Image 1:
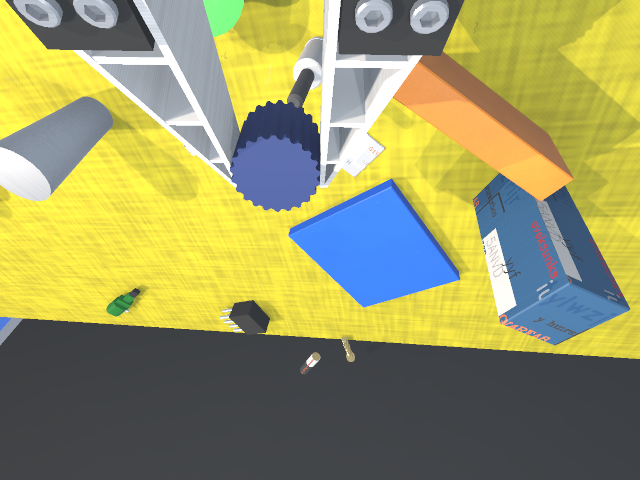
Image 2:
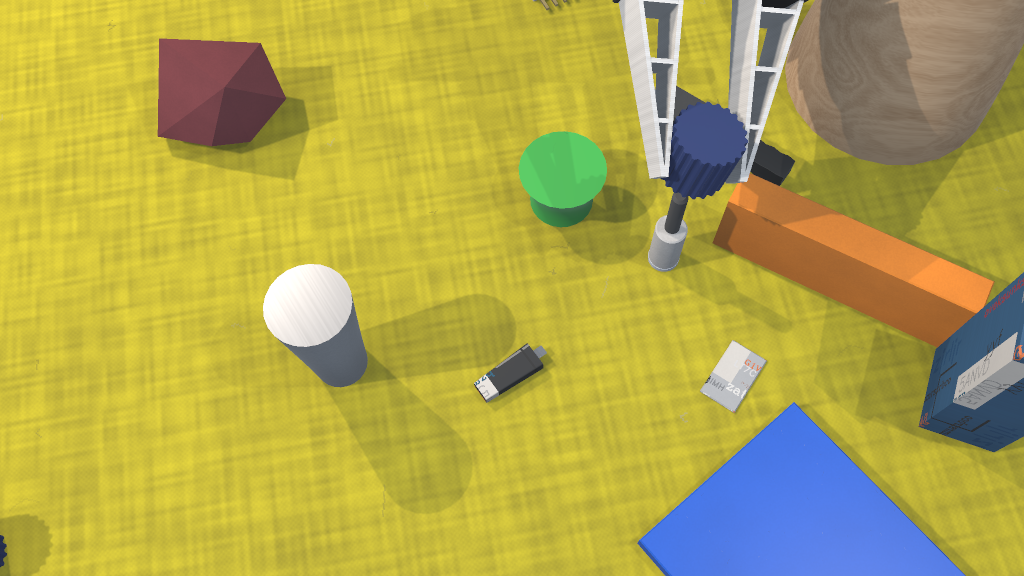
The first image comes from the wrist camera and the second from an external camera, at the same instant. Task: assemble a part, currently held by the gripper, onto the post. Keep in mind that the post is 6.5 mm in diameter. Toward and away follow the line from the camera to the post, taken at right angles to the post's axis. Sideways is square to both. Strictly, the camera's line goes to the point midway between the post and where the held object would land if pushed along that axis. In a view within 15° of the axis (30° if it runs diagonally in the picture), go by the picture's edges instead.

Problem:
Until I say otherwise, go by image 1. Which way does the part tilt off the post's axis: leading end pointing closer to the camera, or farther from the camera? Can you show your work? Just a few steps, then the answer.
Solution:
Leading end at (281, 138)
20 mm back along its center line: (276, 171)
If it were straight, that would be at (266, 171)
The difference has a component of 4.8 px closer to the camera
At about 2.59 px/mm, that's 4.8 / 2.59 = 1.9 mm
Its back end leans asin(1.9 / 20) = 5° that way, so its leading end points farther from the camera
So: Farther

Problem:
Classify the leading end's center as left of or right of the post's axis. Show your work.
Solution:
Leading end at (281, 138), post at (294, 103)
Gap along the axis ≈ 24.3 mm
Pushed straight on, it lands at (295, 106)
Its miss has a component of 2.6 px right
Scale that way ≈ 2.63 px/mm
Offset = 2.6 / 2.63 = 1.0 mm
So: Right

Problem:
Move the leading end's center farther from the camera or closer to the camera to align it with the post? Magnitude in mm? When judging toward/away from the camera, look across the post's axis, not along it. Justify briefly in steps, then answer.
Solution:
Image 1: leading end at (281, 138), post at (294, 103)
Image 2: leading end at (691, 167), post at (680, 195)
Let g be the gap along the axis, d the offset away from image 1's camera, and s the offset to the right in image 1
s ≈ 1.0 mm
In image 1 it looks 12.2 mm out along the axis: 0.47 g + 0.88 d - 0.01 s = 12.2
In image 2 it looks 11.0 mm out along the axis: 0.49 g - 0.86 d - 0.1 s = 11.0
Solving: g = 24.3 mm, d = 0.9 mm
So: 0.9 mm closer

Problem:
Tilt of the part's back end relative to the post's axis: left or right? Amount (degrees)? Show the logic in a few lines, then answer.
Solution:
Leading end at (281, 138)
20 mm back along its center line: (276, 171)
If it were straight, that would be at (266, 171)
The difference has a component of 9.1 px right
At about 3.35 px/mm, that's 9.1 / 3.35 = 2.7 mm
Its back end leans asin(2.7 / 20) = 8° that way, so its leading end points left
So: 8 degrees right
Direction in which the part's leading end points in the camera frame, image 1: [-0.01, -0.70, 0.72]
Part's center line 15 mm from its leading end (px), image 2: (703, 146)
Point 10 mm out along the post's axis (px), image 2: (684, 183)
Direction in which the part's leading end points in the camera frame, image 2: [-0.14, 0.41, 0.90]
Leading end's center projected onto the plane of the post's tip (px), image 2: (682, 198)

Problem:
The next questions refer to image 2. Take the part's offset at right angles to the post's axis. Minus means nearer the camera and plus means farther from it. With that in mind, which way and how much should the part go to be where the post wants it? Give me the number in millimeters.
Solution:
+1.1 mm
